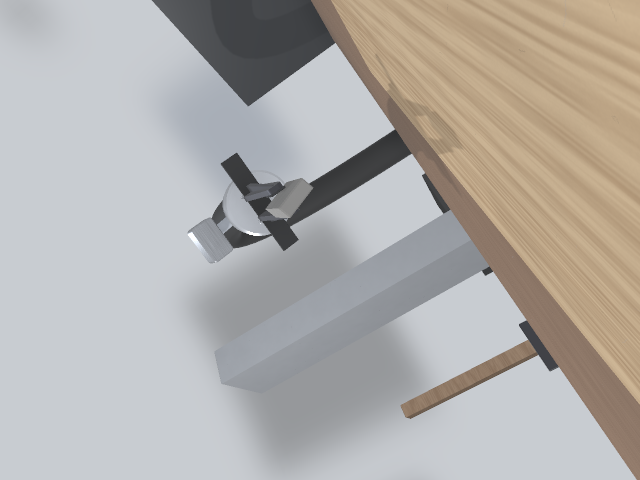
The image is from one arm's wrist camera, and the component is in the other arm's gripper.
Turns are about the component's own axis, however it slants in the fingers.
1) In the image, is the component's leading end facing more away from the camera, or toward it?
Toward

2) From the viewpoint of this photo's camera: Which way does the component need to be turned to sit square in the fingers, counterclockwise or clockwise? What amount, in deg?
Clockwise, 16 deg
